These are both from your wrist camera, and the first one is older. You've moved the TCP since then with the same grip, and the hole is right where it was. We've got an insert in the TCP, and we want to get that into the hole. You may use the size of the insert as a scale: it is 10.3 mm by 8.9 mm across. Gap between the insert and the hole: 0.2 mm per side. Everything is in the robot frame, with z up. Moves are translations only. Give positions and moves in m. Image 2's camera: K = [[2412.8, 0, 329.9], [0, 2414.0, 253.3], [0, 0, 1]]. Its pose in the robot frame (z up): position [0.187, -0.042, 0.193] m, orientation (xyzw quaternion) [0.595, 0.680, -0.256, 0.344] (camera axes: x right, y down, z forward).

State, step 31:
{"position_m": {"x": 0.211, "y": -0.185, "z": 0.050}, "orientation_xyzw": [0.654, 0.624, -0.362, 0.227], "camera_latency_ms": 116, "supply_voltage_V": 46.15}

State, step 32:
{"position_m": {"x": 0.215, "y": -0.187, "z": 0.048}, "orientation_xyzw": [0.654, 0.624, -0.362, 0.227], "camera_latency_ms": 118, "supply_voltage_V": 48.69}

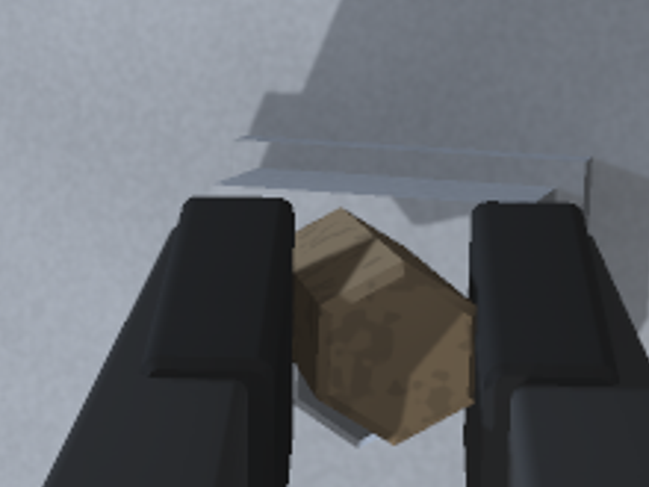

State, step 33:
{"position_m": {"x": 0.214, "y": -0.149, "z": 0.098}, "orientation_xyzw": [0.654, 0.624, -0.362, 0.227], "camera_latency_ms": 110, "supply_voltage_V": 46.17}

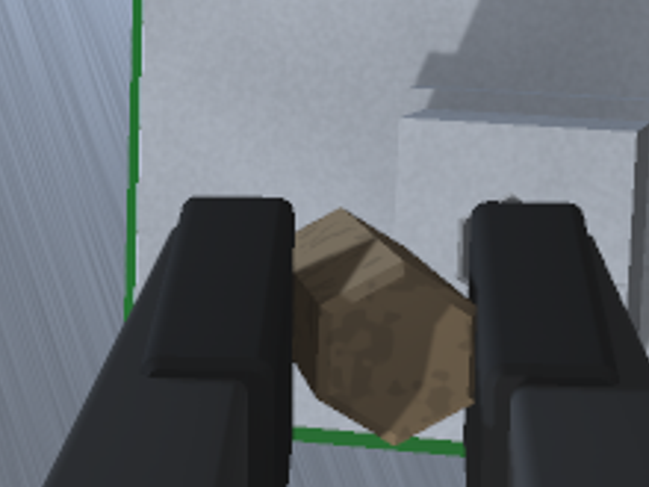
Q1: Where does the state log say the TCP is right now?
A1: {"x": 0.214, "y": -0.149, "z": 0.098}

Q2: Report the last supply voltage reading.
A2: 46.17 V

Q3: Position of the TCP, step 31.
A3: {"x": 0.211, "y": -0.185, "z": 0.050}
